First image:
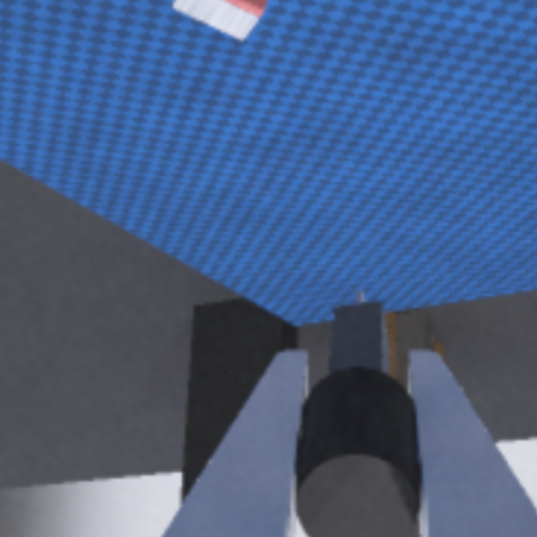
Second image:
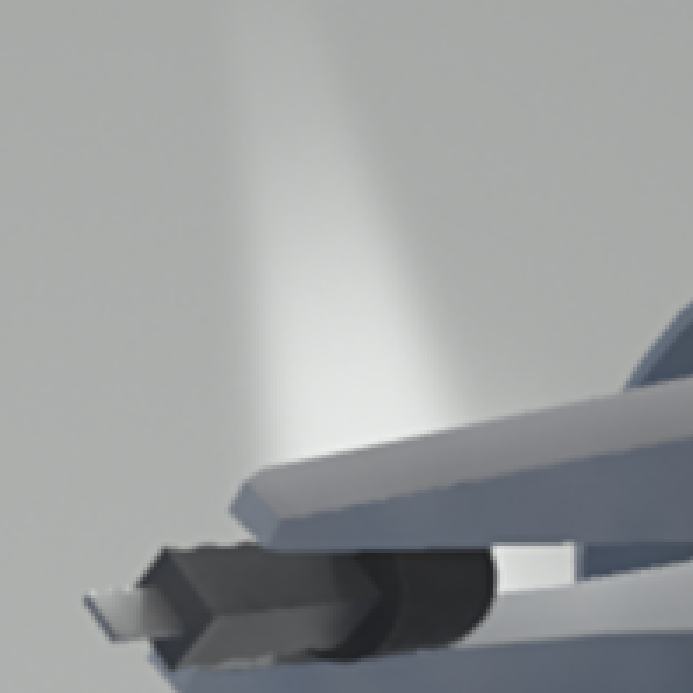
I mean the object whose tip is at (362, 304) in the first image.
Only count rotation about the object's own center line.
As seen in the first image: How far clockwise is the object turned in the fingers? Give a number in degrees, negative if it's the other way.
-9

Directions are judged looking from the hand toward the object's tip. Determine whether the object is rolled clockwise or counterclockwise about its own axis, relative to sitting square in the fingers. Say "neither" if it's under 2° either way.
Counterclockwise
